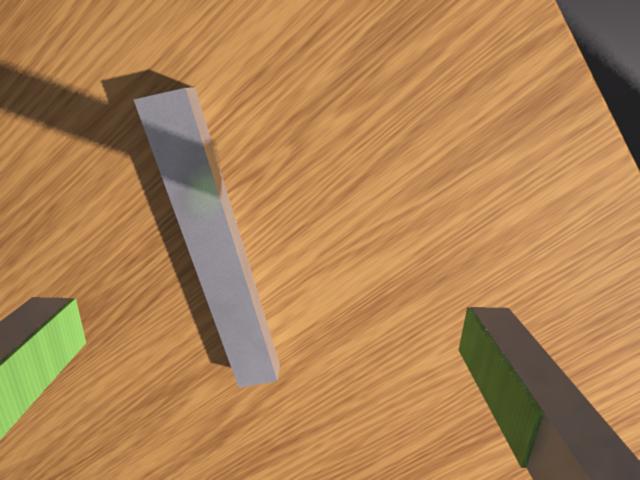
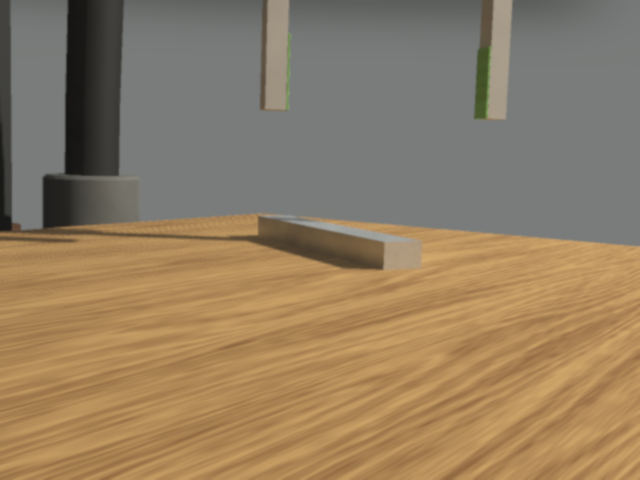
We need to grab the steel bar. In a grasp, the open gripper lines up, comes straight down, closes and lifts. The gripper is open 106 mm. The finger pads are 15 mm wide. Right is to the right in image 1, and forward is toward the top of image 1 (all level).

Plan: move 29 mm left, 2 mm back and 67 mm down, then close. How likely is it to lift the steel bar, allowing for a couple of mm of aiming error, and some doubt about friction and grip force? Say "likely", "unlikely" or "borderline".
likely

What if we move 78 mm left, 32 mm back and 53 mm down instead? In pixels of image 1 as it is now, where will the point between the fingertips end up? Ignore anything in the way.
(109, 316)

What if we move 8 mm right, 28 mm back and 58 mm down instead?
(308, 302)

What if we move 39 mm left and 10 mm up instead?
(115, 349)

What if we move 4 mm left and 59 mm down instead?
(278, 243)
